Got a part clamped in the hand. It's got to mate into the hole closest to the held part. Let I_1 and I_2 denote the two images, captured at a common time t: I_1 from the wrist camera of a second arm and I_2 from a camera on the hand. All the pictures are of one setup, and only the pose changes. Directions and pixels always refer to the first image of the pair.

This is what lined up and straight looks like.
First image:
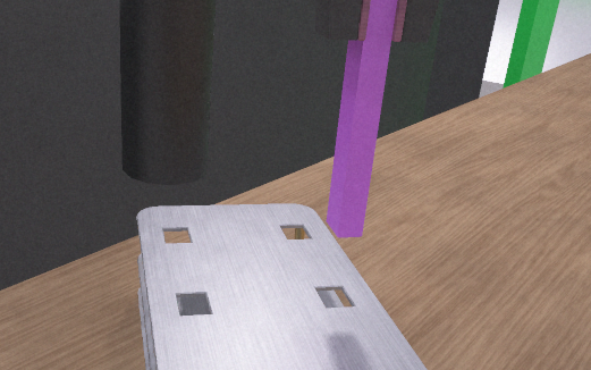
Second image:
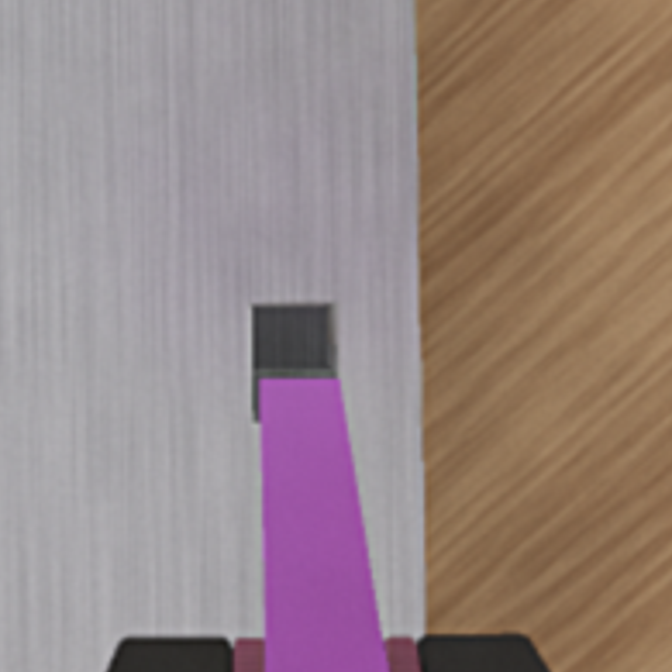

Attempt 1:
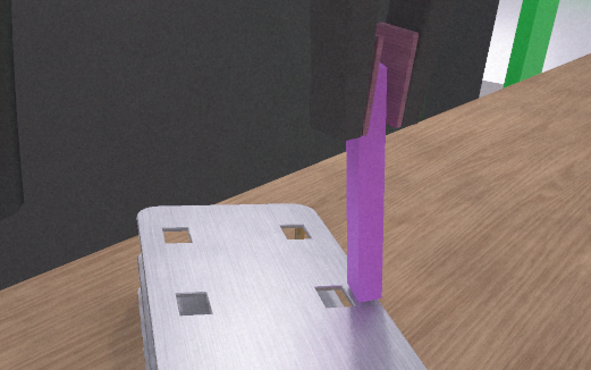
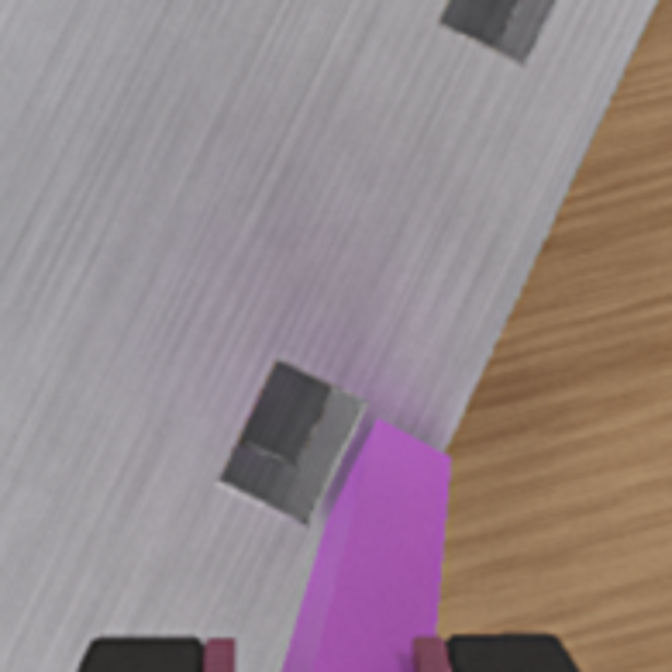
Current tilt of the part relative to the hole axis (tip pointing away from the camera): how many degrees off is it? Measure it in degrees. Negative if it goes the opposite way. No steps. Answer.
6
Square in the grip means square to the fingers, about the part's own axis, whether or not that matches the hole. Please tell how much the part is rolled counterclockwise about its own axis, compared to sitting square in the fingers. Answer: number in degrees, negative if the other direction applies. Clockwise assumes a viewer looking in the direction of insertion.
-28
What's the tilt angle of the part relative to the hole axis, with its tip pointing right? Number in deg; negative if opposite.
7
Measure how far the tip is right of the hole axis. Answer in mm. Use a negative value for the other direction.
10.8
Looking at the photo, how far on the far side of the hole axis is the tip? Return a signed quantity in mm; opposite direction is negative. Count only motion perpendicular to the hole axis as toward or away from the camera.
4.9
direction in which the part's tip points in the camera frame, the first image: [0.08, 0.86, 0.51]
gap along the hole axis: 1.0 mm

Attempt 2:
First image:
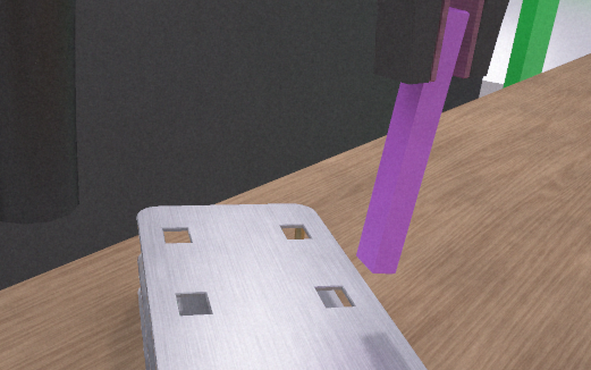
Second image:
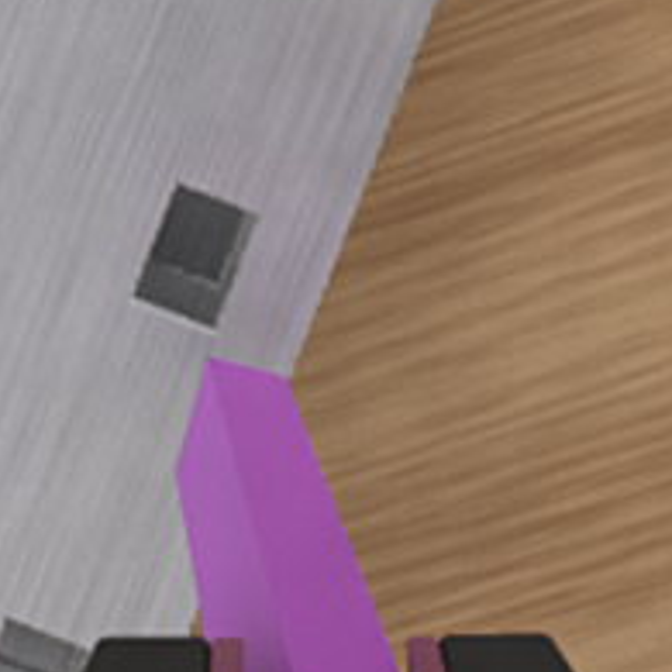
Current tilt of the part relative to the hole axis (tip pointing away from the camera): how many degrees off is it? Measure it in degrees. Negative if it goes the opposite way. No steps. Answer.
-3
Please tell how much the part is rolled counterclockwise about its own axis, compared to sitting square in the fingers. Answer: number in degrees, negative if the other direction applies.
-17
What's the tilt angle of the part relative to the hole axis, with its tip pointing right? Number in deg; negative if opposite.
-5
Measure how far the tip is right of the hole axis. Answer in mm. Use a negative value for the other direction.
12.8
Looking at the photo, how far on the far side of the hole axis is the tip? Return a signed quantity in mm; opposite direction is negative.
-6.9
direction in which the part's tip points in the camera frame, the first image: [-0.17, 0.90, 0.41]
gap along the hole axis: 18.7 mm
